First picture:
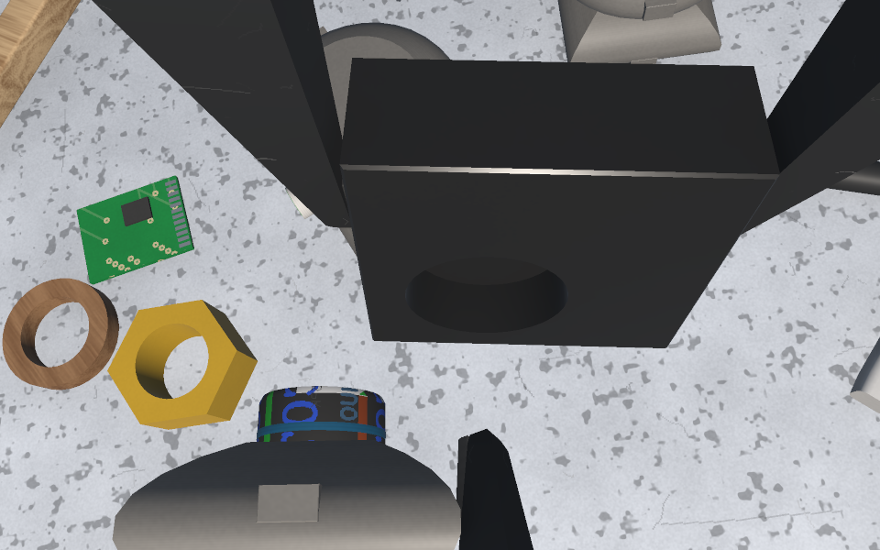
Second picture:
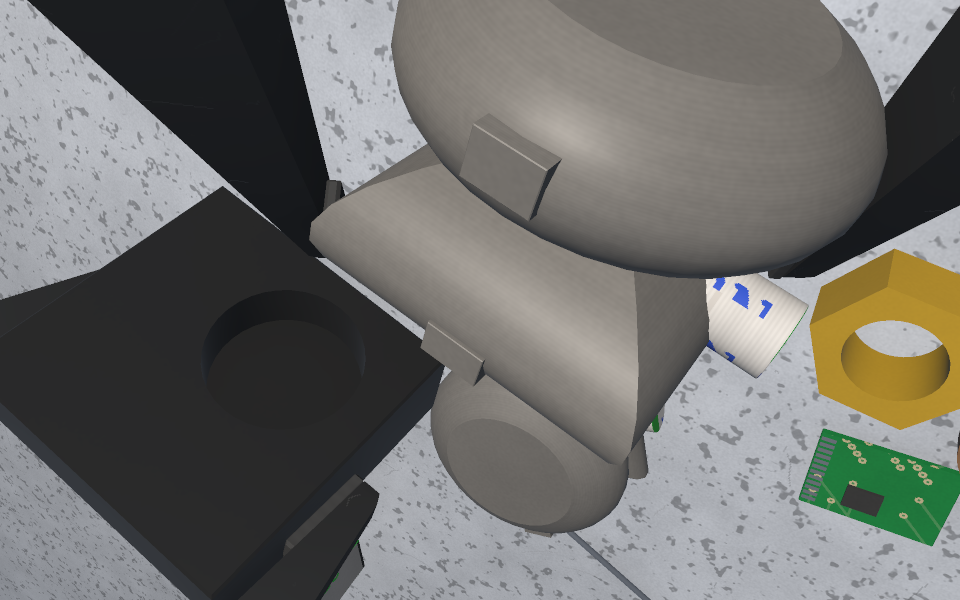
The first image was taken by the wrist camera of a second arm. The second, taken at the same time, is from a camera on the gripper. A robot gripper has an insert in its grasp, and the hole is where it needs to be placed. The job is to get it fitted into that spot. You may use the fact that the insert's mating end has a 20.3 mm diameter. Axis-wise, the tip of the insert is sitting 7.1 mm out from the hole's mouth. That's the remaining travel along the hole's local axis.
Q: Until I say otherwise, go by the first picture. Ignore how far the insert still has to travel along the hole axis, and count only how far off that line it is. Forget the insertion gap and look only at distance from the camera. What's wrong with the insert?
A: Too far from the camera.
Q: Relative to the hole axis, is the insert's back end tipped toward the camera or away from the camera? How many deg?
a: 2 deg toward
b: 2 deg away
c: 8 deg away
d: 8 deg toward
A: c
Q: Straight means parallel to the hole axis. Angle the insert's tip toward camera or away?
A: away
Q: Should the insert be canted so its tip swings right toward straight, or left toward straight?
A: Right
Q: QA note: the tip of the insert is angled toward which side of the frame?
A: Left
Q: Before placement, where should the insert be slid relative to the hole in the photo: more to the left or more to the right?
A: It should be slid more to the right.
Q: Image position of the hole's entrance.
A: (486, 298)
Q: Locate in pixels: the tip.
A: (323, 399)
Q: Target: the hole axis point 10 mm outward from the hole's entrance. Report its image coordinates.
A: (486, 364)
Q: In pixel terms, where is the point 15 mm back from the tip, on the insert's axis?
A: (319, 494)
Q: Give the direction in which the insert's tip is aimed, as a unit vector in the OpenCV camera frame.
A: [-0.02, -0.93, 0.36]
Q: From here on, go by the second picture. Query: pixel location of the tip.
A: (529, 334)
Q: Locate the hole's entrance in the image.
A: (284, 356)
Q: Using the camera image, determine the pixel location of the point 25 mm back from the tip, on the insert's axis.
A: (584, 205)
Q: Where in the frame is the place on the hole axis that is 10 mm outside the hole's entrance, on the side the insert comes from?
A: (283, 318)
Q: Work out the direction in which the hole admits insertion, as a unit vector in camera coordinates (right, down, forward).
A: [-0.18, 0.55, 0.81]
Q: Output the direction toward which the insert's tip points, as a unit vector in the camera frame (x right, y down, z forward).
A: [-0.23, 0.66, 0.72]
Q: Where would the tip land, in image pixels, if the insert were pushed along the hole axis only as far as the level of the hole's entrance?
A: (518, 359)
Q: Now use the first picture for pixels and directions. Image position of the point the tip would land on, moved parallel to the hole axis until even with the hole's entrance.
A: (327, 358)
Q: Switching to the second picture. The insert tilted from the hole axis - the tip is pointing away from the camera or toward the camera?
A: toward
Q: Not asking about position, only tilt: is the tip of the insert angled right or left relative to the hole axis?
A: left
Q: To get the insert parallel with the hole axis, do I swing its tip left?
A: no
